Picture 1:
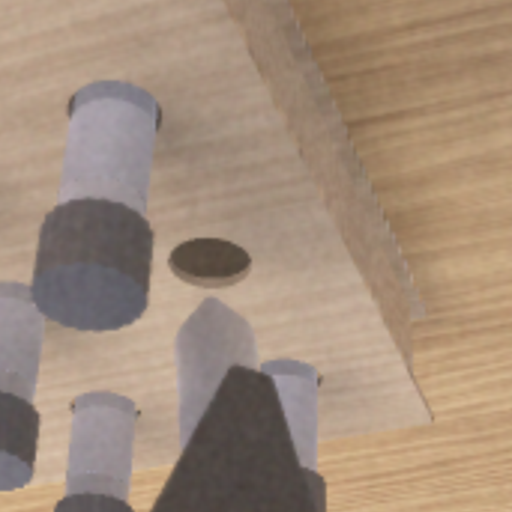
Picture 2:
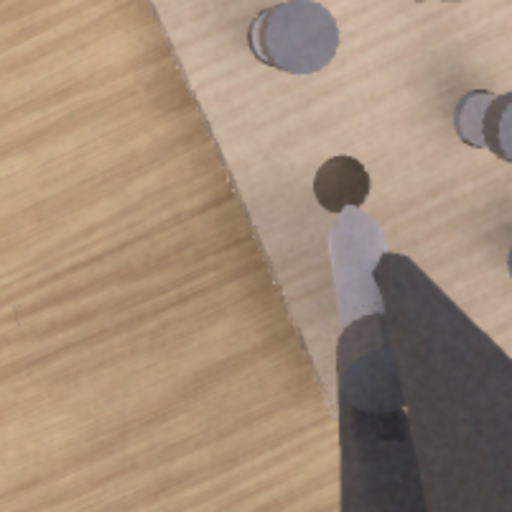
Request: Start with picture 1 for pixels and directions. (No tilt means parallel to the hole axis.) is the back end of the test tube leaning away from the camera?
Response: no
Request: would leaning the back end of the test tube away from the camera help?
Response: yes
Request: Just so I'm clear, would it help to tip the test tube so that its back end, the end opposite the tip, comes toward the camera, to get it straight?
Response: No
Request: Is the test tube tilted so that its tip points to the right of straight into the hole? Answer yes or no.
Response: no
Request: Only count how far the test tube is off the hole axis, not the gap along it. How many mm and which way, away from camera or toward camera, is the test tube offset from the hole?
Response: 3.2 mm toward the camera.
